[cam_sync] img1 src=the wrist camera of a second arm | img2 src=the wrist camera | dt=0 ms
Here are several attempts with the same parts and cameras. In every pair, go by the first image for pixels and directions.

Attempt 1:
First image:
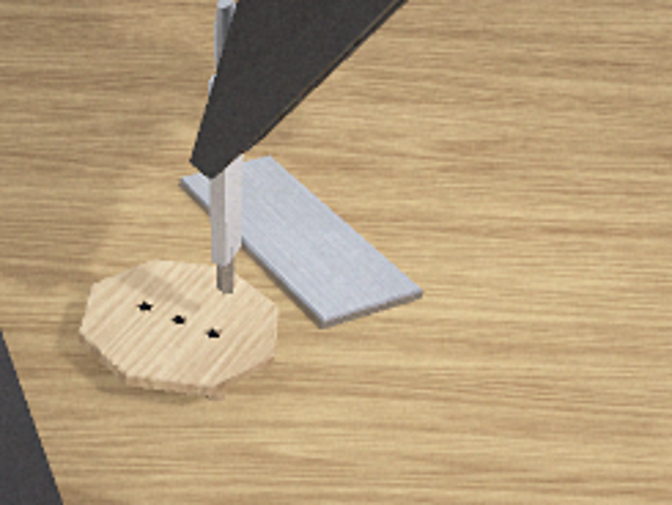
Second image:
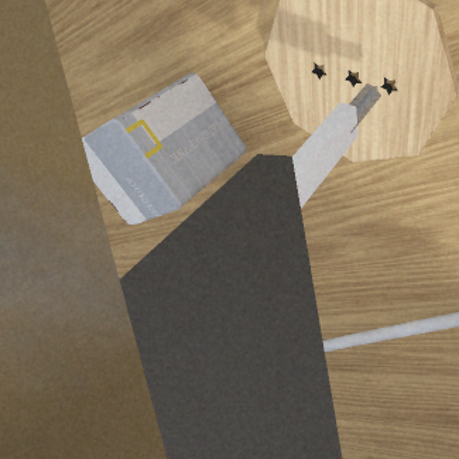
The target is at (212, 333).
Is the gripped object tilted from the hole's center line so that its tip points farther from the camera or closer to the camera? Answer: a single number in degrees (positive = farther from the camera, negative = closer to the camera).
+8

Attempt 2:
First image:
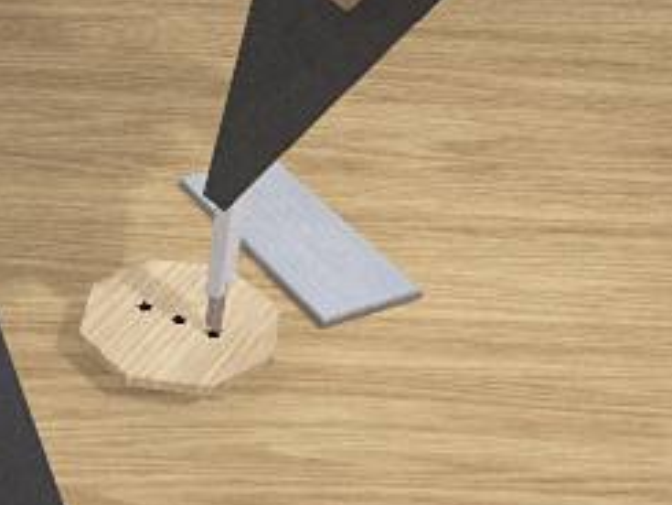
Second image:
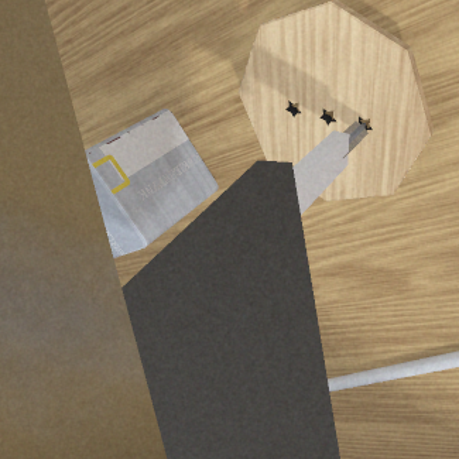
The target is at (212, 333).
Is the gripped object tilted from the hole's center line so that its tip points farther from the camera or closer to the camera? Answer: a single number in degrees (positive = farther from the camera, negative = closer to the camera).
0

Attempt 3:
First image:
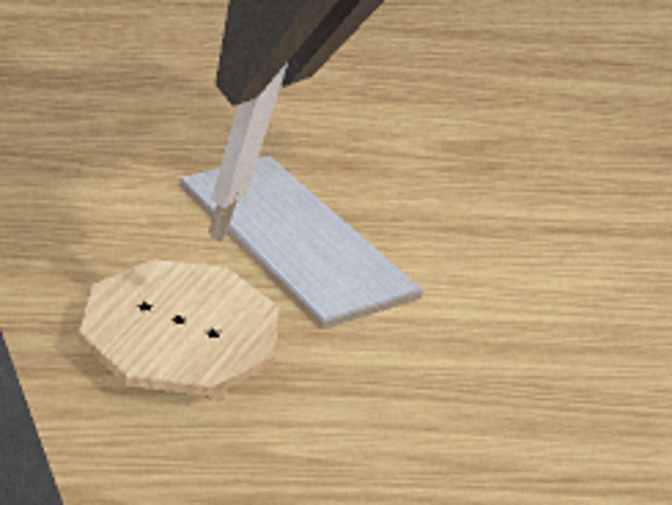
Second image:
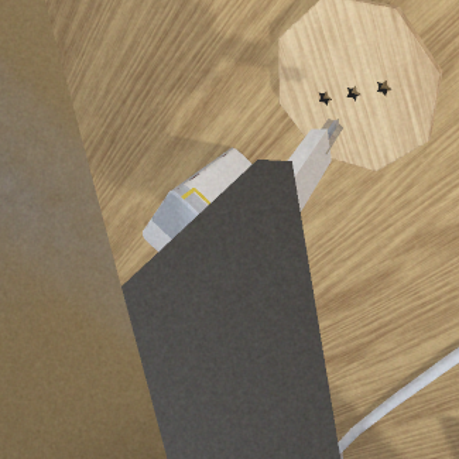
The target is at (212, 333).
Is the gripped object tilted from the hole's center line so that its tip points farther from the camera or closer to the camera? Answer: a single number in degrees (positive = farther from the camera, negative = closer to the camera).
+7

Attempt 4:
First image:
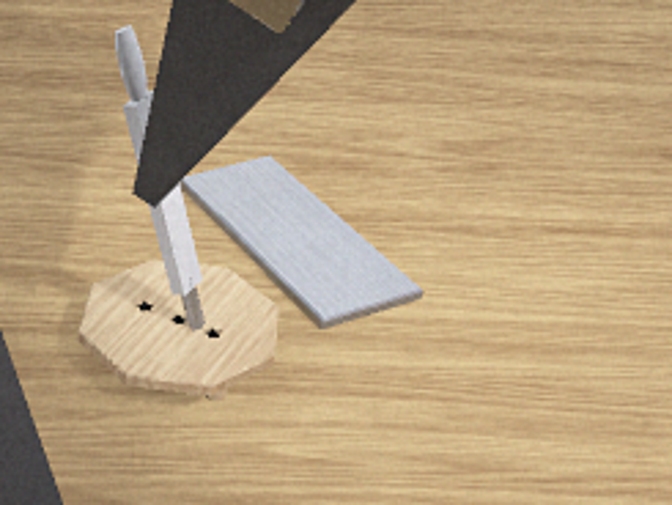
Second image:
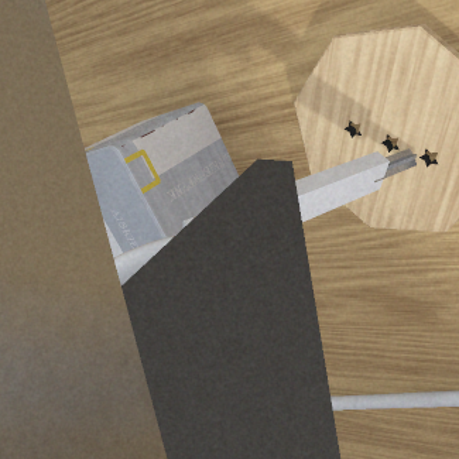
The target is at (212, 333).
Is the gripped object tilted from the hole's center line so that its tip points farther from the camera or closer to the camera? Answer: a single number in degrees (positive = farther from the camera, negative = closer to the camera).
-8

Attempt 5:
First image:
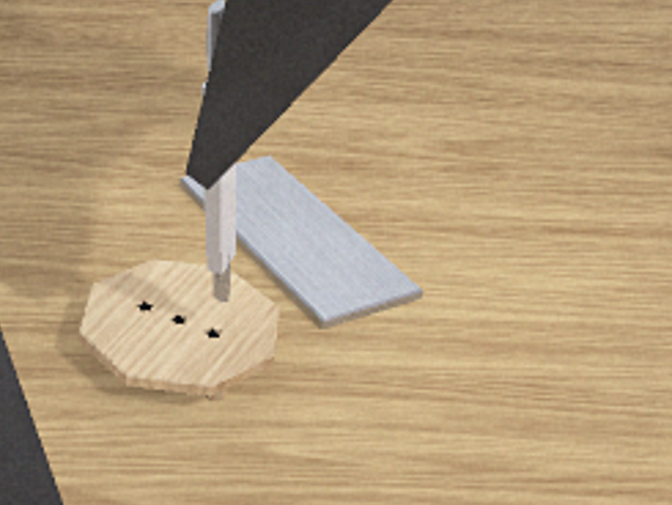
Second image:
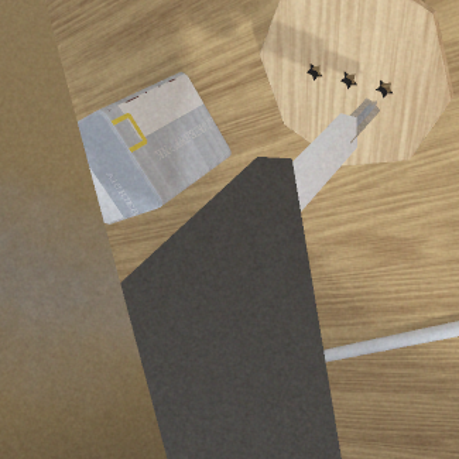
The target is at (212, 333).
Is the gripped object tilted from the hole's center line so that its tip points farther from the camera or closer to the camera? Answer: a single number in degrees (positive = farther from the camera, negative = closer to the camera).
+7

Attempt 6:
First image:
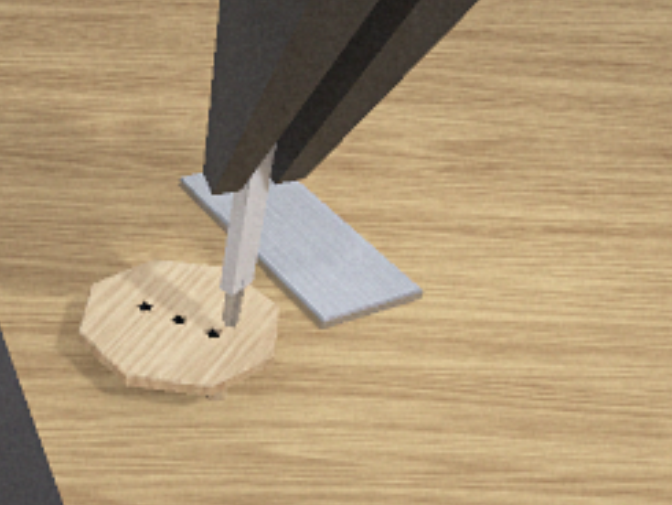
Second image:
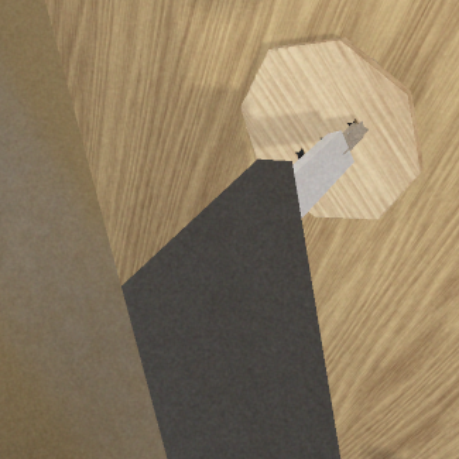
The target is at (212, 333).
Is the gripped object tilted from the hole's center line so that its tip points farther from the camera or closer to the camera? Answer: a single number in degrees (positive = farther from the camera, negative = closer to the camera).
0
